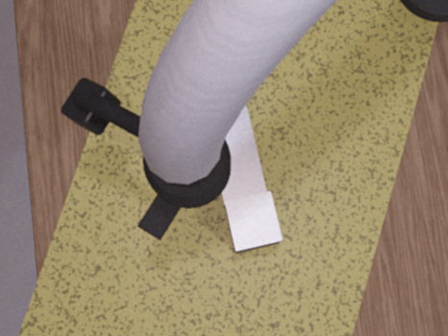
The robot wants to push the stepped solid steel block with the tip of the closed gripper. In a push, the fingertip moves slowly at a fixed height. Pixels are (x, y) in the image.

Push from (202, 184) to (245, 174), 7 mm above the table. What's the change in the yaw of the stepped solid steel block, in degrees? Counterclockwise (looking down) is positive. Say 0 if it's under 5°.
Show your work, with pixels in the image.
In the image, it goes mostly right.
The center of mass is at (246, 199).
The push's line passes above the center of mass.
Pushing right, above the center of mass, turns it clockwise.
Answer: -31
